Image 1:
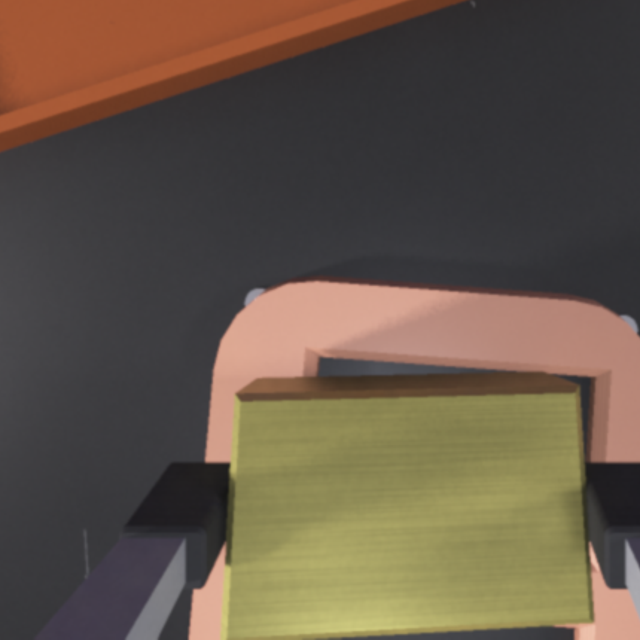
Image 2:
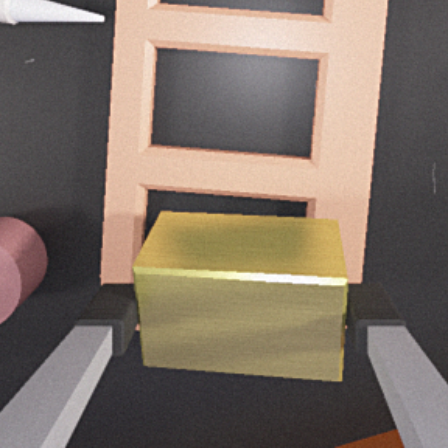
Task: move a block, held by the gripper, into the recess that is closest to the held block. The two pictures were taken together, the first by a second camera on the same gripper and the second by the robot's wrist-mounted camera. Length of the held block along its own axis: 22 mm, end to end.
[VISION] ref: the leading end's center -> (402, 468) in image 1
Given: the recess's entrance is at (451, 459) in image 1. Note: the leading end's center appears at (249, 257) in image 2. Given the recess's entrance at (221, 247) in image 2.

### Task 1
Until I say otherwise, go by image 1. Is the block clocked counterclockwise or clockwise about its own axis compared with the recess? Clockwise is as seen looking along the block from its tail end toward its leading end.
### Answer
counterclockwise
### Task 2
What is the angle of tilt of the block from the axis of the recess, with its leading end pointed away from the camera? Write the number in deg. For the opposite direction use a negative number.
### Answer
12.8
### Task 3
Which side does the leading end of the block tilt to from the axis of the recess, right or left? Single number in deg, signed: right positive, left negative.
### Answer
-4.6
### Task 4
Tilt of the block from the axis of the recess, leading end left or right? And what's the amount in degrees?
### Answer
left, 4.6°
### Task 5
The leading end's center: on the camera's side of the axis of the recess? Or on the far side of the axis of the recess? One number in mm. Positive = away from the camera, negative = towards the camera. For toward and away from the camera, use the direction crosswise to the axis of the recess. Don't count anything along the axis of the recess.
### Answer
-0.9
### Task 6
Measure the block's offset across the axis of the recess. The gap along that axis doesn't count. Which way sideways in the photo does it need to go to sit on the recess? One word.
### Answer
right
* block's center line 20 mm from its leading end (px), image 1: (410, 503)
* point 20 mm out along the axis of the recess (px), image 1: (458, 525)
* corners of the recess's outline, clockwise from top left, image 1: (316, 360), (599, 380), (587, 559), (301, 539)
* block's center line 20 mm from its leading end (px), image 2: (239, 319)
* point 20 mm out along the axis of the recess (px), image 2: (213, 286)
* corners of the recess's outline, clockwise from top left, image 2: (142, 190), (308, 204), (300, 302), (136, 288)
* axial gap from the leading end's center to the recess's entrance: 4.8 mm
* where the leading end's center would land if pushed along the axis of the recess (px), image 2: (249, 249)
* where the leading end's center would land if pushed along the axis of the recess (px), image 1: (403, 455)
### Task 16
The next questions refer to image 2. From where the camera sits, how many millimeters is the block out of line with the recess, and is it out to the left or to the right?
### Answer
8.0 mm, to the right
